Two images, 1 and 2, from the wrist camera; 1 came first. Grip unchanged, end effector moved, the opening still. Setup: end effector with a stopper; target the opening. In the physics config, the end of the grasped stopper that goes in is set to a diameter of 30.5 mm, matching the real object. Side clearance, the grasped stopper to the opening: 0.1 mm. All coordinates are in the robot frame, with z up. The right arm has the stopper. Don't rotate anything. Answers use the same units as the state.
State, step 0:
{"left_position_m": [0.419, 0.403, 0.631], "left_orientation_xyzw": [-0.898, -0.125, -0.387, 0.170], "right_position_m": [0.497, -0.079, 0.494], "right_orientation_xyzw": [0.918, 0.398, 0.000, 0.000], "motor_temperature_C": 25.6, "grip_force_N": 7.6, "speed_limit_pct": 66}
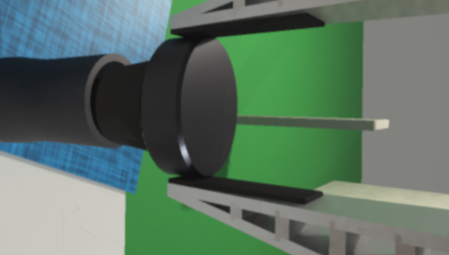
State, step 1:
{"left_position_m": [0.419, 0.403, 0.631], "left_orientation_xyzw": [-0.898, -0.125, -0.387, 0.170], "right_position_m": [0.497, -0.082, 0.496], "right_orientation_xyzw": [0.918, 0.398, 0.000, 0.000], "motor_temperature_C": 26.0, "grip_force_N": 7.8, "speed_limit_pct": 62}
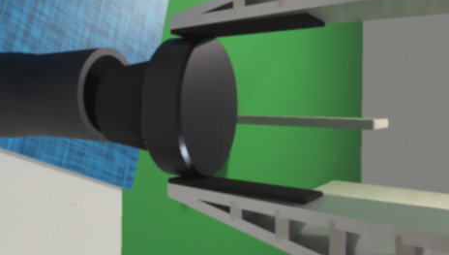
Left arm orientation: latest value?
[-0.898, -0.125, -0.387, 0.170]

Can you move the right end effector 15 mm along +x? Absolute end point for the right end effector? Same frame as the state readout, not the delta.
[0.512, -0.082, 0.496]

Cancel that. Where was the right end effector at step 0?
[0.497, -0.079, 0.494]
